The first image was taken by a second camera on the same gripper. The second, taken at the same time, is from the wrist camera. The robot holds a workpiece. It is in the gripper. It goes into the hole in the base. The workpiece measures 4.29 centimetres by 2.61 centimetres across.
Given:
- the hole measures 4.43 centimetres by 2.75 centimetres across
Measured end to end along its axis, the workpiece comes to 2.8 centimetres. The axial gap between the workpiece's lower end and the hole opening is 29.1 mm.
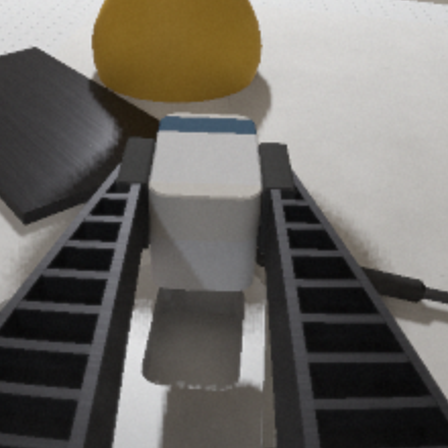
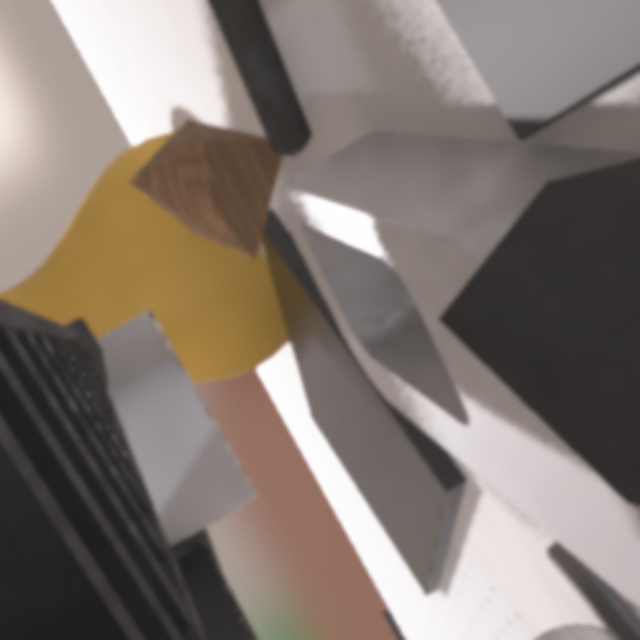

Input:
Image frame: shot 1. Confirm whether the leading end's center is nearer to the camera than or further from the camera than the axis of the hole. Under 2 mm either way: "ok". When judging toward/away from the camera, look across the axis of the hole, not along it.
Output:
further

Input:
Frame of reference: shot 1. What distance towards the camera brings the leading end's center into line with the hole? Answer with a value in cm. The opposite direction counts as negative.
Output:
0.6

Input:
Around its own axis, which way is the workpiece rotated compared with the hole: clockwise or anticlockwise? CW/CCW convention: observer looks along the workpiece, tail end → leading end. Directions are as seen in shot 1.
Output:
anticlockwise

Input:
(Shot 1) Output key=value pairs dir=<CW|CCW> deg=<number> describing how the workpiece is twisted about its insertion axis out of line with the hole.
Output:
dir=CCW deg=3.8

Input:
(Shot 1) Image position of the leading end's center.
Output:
(203, 239)

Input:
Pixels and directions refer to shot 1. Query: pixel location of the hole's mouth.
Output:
(196, 330)

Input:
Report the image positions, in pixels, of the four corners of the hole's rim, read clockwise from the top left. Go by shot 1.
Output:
(160, 278), (245, 285), (239, 392), (137, 383)

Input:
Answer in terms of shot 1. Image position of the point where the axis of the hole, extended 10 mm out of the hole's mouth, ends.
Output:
(197, 306)

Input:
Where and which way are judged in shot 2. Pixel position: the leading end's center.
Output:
(199, 393)

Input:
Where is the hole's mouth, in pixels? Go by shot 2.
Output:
(375, 315)

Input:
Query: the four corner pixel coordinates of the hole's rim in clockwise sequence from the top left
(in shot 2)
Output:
(294, 218), (396, 263), (480, 439), (361, 350)

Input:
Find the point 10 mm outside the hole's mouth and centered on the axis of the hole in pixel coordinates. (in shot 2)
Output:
(317, 348)

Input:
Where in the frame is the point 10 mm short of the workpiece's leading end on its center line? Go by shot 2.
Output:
(145, 424)

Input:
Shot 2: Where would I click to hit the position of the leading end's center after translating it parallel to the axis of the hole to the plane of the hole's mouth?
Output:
(358, 302)

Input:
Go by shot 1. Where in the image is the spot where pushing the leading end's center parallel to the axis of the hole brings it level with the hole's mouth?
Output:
(200, 316)

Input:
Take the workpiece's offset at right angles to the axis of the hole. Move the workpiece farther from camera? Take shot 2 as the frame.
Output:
No
